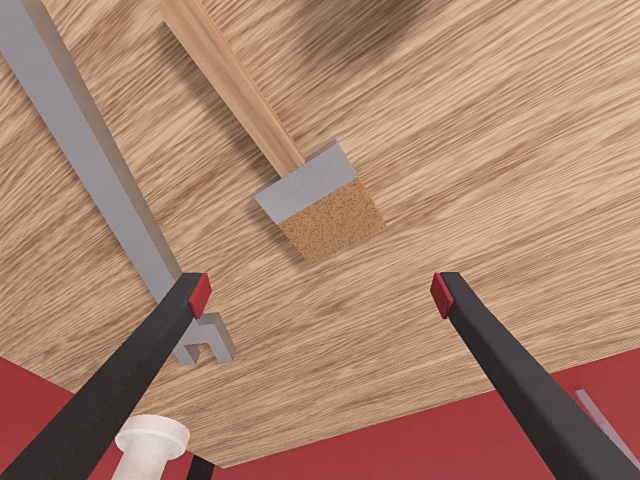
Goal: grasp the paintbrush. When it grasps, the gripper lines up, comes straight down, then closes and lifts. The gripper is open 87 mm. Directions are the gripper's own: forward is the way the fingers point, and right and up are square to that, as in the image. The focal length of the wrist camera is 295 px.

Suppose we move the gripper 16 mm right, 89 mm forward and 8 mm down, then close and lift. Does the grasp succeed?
No
